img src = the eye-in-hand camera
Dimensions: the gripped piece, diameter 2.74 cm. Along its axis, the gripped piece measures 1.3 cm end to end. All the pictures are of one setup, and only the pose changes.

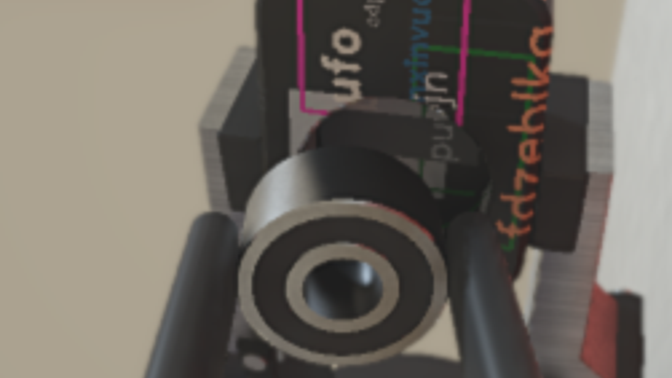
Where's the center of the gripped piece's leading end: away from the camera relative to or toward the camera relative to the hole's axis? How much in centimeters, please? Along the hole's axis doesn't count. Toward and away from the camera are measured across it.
0.42 cm away
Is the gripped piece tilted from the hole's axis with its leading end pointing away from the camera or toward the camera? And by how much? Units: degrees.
4 degrees away
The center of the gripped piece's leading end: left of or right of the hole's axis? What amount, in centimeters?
0.47 cm left
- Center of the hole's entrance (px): (393, 186)
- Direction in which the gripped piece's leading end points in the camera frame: [0.00, -0.46, 0.89]
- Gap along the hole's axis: 0.82 cm

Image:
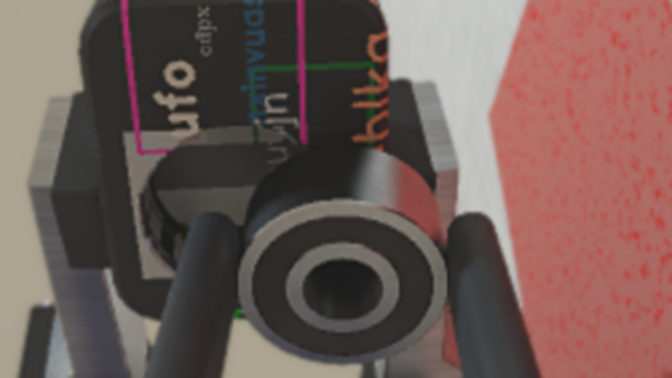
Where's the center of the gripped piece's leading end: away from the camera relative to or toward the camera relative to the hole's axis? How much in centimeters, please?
0.22 cm away
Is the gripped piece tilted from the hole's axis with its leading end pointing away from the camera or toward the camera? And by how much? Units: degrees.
1 degree toward
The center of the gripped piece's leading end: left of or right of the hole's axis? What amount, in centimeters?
1.38 cm right
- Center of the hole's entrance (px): (242, 216)
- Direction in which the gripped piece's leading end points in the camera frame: [0.00, -0.46, 0.89]
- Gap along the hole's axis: 0.21 cm

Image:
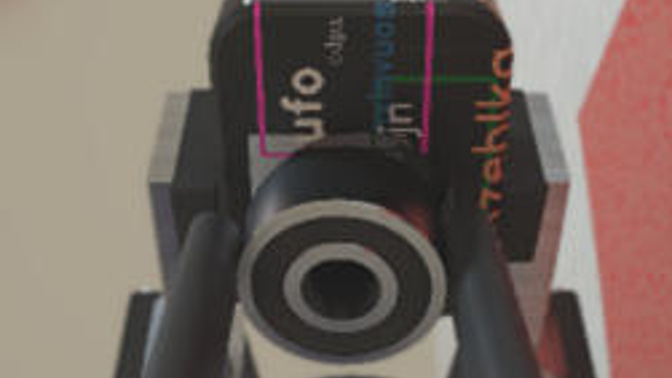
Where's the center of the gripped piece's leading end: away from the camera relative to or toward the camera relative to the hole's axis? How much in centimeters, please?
0.09 cm toward
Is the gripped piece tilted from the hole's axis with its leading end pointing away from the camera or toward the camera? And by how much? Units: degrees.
0 degrees
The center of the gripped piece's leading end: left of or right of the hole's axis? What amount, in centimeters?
0.19 cm left
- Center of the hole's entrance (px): (359, 220)
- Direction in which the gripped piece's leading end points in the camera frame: [0.05, -0.46, 0.89]
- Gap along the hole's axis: 0.36 cm

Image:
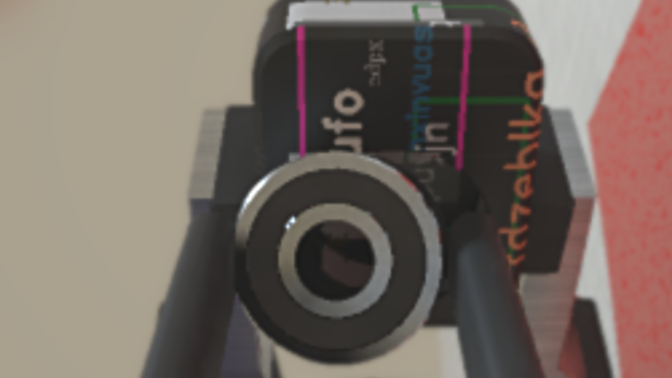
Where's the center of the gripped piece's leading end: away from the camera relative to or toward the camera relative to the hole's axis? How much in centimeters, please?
0.31 cm toward
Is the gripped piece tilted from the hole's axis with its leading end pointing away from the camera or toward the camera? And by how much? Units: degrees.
31 degrees away
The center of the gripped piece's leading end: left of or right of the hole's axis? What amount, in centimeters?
0.63 cm left
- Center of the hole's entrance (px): (394, 234)
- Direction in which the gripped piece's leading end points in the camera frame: [0.17, 0.07, 0.98]
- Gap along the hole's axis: 0.75 cm
